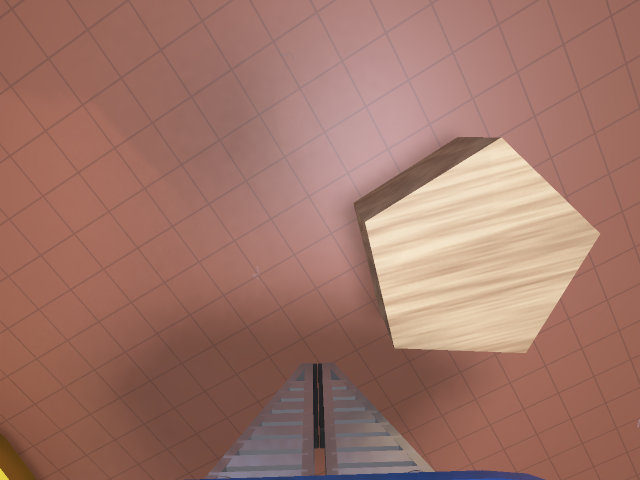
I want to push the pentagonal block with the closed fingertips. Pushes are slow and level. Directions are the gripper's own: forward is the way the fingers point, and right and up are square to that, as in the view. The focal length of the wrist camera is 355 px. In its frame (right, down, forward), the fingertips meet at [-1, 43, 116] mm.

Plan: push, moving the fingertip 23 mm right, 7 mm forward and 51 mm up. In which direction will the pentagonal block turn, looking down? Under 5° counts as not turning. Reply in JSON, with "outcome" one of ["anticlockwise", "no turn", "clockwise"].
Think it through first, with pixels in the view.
The push goes from [317, 372] to [393, 218].
In the view, it goes mostly up.
The center of mass is at [457, 249].
The push's line passes left of the center of mass.
Pushing up, left of the center of mass, turns it clockwise.
Answer: {"outcome": "clockwise"}
